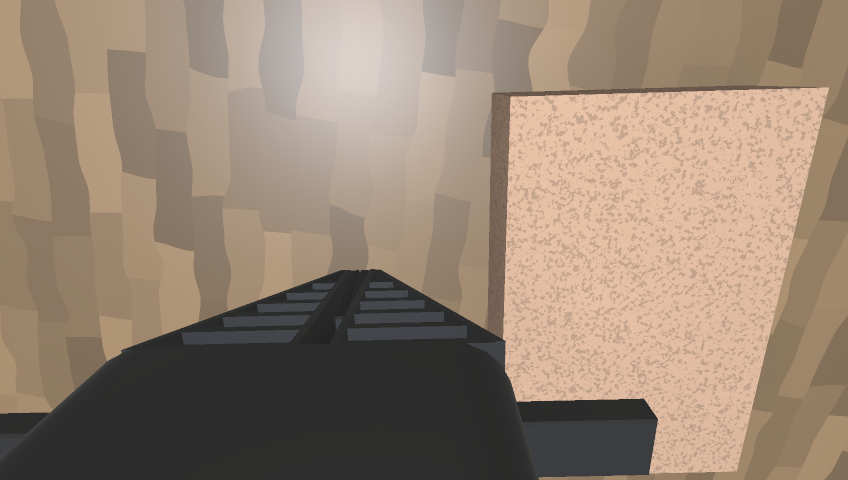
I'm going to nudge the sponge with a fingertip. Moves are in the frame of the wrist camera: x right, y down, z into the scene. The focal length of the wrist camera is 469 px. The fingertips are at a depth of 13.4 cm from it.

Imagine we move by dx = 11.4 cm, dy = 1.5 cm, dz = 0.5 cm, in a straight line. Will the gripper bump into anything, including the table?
Yes

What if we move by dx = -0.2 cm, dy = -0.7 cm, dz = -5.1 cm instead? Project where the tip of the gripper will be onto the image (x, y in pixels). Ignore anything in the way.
(314, 284)
